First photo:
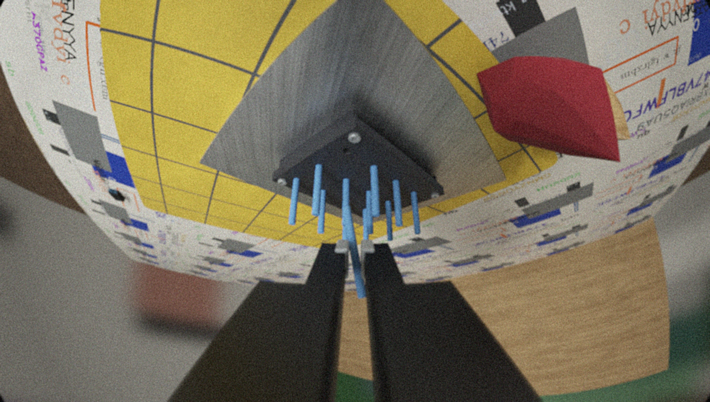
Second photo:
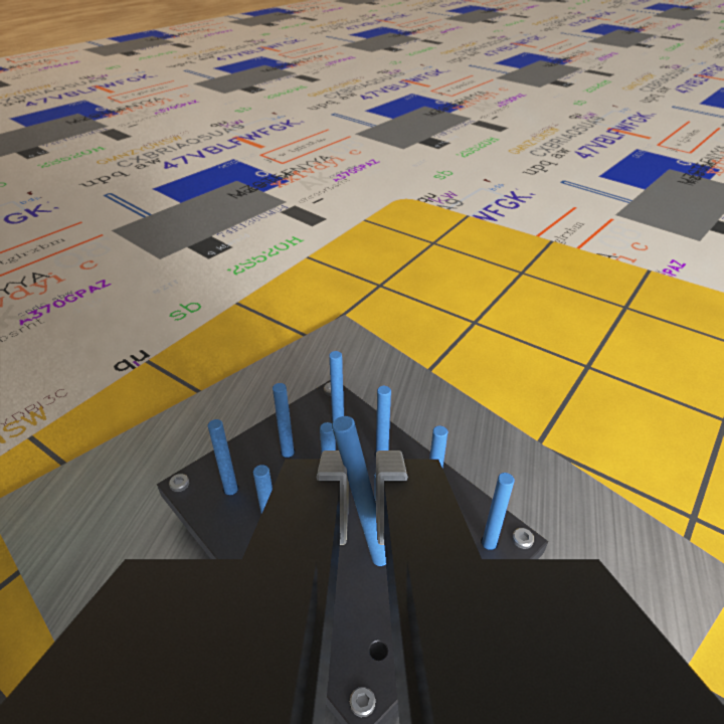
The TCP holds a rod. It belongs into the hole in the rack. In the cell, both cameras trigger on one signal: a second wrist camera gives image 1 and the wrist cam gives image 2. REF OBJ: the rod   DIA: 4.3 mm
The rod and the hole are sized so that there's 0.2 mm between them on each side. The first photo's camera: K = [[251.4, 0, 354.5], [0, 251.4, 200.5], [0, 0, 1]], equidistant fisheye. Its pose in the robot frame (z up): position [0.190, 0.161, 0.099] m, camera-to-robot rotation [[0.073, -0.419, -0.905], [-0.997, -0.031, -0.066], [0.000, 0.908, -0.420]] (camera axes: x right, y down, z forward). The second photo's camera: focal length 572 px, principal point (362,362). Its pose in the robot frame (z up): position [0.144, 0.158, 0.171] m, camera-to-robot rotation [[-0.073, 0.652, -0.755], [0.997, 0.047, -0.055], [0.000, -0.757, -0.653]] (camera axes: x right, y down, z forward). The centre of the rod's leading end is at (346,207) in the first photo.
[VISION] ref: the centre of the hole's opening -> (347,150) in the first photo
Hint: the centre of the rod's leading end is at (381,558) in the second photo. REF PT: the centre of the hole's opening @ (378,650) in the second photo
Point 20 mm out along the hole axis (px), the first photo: (346,183)
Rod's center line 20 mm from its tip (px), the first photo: (352,244)
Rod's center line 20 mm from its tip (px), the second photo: (366,508)
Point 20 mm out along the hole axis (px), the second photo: (380,613)
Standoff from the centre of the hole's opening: 28.7 mm
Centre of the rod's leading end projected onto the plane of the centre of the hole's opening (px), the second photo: (378,614)
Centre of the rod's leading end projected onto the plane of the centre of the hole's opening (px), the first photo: (346,160)
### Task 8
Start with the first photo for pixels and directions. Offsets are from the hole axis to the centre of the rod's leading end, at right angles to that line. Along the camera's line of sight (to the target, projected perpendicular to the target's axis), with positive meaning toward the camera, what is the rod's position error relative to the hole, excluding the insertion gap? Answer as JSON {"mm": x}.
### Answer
{"mm": -9.2}
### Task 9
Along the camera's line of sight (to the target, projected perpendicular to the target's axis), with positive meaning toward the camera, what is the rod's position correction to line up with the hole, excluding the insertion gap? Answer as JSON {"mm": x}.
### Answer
{"mm": 9.2}
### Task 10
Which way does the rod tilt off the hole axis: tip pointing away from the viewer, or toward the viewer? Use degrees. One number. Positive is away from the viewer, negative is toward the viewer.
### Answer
0
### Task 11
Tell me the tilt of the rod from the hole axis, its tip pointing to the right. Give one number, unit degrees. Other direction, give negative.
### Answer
-10
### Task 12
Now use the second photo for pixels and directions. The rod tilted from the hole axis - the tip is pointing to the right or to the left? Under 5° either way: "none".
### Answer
Right
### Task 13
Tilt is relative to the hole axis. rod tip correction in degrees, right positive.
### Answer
-10
